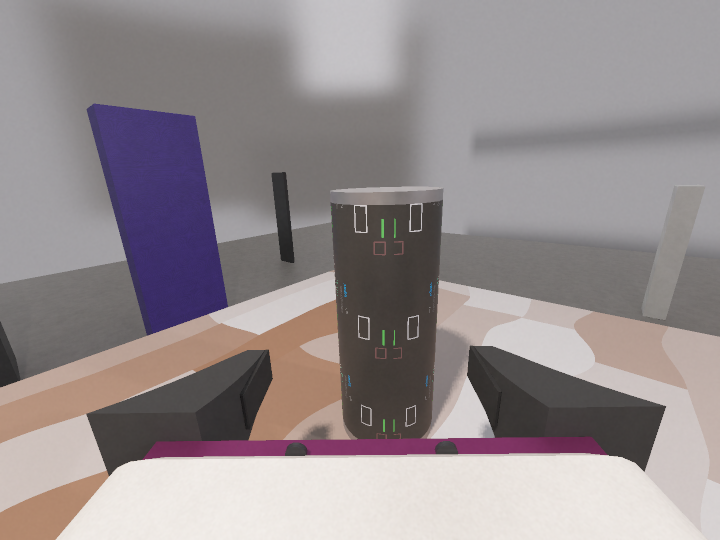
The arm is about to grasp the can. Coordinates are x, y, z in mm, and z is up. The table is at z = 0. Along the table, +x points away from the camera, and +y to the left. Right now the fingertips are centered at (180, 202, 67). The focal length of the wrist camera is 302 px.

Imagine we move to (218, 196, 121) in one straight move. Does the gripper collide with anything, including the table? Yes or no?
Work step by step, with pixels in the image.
Path of the gripper's tip: (368, 362) to (377, 218)
Height above the table: 67 mm to 121 mm
Nothing is in the way.
Answer: No

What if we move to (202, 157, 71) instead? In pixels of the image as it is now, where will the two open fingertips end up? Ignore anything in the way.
(375, 327) and (547, 323)

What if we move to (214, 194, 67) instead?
(305, 324) and (461, 321)
